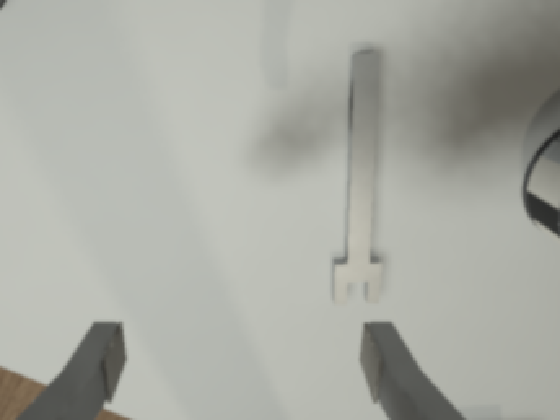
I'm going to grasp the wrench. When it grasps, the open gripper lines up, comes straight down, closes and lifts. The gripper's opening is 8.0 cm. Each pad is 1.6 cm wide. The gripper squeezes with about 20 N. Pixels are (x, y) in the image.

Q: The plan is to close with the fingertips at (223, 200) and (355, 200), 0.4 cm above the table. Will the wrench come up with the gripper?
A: No
